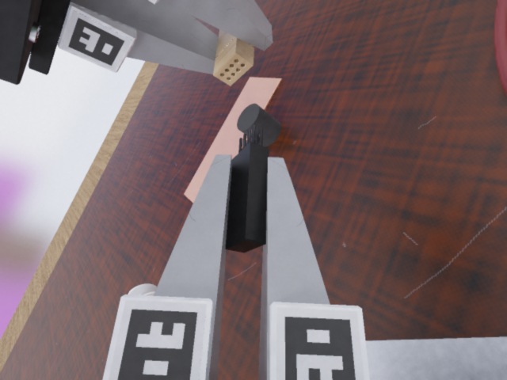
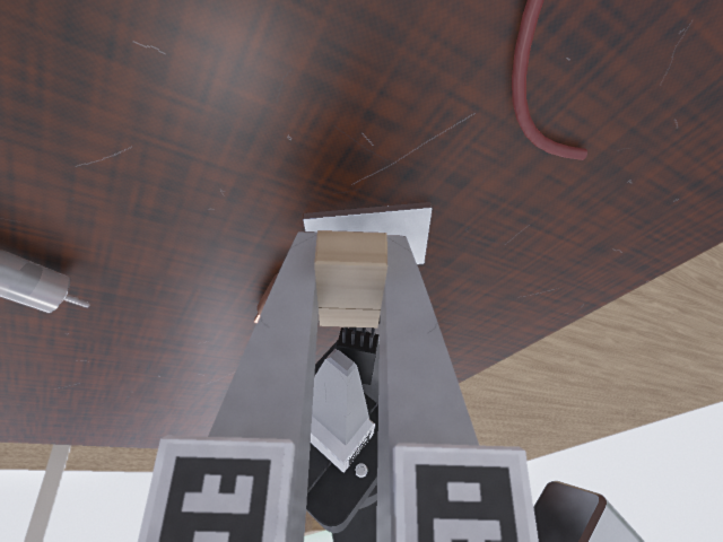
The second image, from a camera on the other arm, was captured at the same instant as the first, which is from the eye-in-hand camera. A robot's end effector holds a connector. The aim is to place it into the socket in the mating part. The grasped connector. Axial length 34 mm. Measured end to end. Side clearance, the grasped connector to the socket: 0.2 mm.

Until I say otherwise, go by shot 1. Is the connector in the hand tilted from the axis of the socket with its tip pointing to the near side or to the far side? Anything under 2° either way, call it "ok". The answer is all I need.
ok
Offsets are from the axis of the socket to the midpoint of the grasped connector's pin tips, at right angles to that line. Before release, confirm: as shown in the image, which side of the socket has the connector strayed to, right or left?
Right
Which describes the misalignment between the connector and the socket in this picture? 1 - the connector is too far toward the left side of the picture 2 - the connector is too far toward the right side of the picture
2
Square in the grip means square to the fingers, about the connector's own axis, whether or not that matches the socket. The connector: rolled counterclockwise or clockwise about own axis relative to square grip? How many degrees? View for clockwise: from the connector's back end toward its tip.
Clockwise, 28°
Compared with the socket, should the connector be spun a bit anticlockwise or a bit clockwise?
clockwise
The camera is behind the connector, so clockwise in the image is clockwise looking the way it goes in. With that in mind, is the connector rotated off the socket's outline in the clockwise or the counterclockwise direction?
It's rotated off in the counterclockwise direction.
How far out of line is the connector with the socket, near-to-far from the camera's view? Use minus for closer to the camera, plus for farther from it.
+2 mm
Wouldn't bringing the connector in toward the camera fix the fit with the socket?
Yes
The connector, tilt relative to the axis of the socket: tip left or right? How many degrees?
0°
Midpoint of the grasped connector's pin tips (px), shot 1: (250, 133)
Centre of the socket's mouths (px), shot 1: (232, 70)
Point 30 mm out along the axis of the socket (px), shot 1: (224, 147)
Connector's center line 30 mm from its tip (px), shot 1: (245, 229)
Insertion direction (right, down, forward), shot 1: [0.05, -0.90, 0.44]
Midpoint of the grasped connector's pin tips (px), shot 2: (358, 329)
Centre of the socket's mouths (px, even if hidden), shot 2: (349, 311)
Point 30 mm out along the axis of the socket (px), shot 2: (347, 362)
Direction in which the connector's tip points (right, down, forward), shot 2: [0.03, -0.56, -0.83]
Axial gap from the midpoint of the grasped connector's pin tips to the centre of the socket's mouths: 23 mm
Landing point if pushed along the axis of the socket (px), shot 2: (362, 284)
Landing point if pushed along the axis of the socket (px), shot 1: (254, 76)
